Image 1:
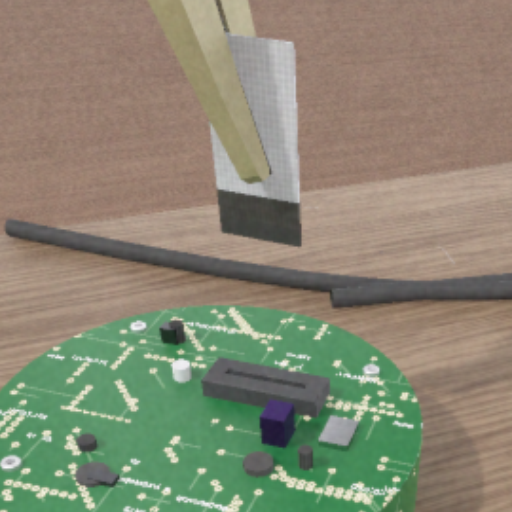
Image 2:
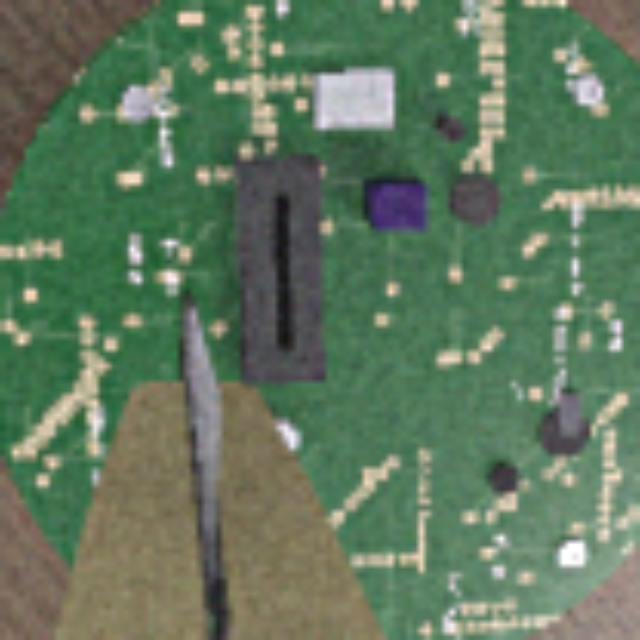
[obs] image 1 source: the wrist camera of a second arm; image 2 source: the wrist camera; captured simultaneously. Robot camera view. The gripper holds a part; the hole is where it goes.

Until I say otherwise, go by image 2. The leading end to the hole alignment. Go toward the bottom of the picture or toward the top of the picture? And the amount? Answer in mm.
up, 5.4 mm

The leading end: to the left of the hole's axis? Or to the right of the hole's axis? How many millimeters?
left, 14.6 mm

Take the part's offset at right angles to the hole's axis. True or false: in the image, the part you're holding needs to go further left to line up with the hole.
False

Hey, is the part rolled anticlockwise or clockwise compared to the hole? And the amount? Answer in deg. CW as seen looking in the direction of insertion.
clockwise, 3°

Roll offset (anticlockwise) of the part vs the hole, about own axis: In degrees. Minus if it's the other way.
-3

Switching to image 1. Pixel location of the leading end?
(261, 238)

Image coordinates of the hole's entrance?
(265, 377)

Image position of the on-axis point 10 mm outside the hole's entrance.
(262, 342)

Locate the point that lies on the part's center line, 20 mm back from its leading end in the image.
(254, 148)

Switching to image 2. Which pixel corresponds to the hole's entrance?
(283, 274)

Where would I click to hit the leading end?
(183, 375)

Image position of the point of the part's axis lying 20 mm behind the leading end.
(196, 431)

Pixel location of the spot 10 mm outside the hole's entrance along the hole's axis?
(293, 292)

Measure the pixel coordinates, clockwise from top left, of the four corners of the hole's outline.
(273, 195), (289, 194), (292, 351), (277, 352)

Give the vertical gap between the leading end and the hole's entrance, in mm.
28.0 mm

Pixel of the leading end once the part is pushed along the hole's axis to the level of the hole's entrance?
(170, 314)

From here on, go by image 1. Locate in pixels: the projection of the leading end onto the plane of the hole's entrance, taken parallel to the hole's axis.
(269, 343)
